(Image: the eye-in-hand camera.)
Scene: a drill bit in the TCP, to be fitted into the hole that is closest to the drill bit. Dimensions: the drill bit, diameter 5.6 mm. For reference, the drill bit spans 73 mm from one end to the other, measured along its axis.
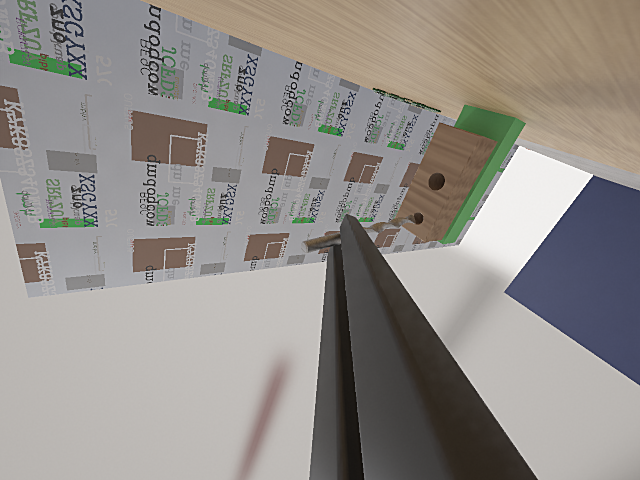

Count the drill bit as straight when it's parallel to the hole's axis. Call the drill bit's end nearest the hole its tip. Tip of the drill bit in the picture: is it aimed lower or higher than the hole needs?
higher
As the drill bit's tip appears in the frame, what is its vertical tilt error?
Tip tilted up
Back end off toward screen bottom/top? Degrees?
Toward screen bottom, 8°
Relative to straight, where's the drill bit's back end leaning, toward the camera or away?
It's leaning away from the camera.
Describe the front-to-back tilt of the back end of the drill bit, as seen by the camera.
Leaning away from the camera
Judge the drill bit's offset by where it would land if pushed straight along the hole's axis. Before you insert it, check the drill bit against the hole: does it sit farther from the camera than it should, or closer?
Closer
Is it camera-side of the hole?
Yes.
